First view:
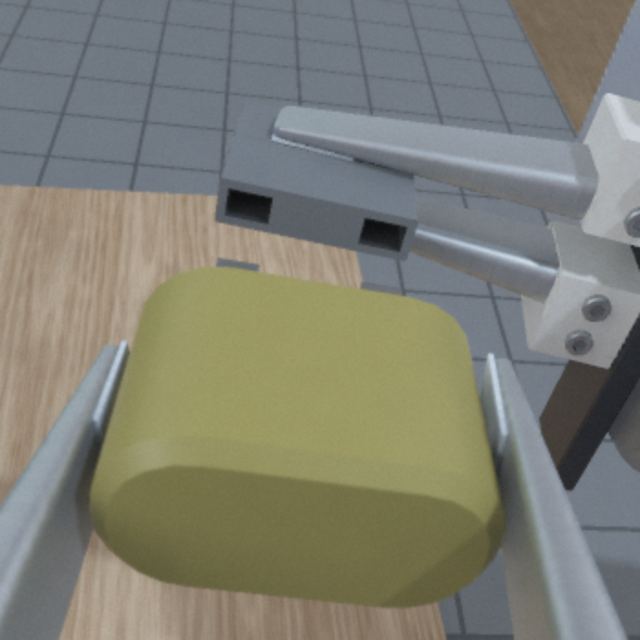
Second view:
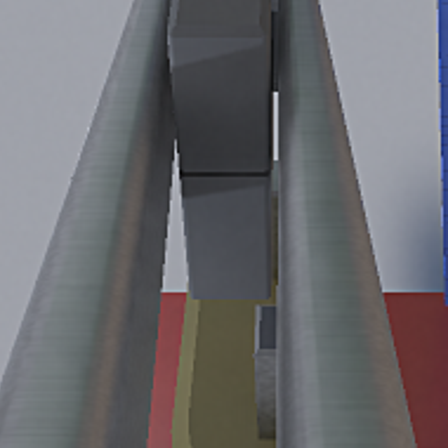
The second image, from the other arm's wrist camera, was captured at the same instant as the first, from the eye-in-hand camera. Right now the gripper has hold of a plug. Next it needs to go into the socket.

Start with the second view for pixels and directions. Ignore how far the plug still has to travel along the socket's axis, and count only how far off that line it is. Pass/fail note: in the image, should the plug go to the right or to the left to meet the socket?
To the left
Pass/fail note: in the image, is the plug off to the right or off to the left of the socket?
Off to the right
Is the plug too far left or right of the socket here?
right
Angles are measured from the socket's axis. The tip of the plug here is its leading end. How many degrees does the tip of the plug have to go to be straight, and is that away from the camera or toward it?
2°, toward the camera
